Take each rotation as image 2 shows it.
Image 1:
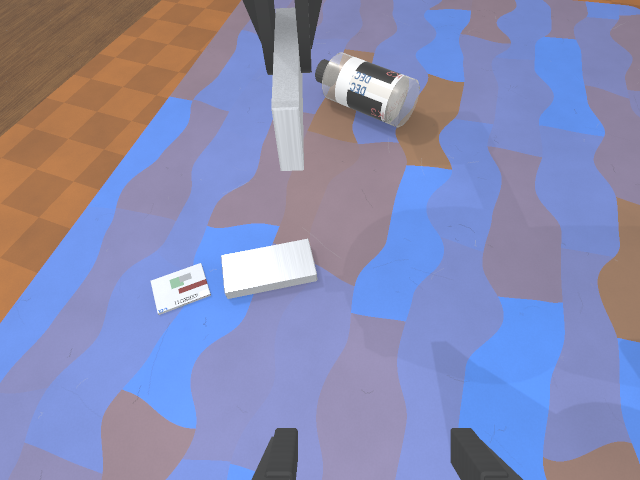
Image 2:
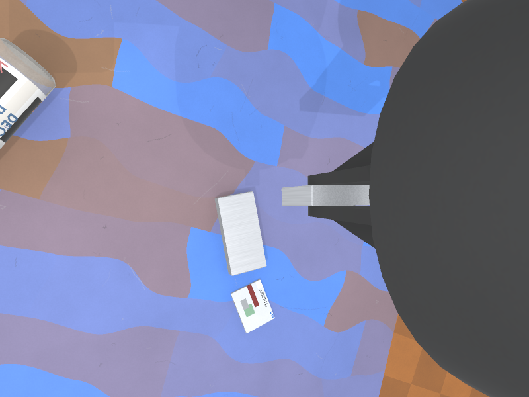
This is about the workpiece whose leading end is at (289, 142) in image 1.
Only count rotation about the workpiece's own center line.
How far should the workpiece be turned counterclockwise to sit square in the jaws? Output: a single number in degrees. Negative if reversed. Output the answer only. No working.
-0.7
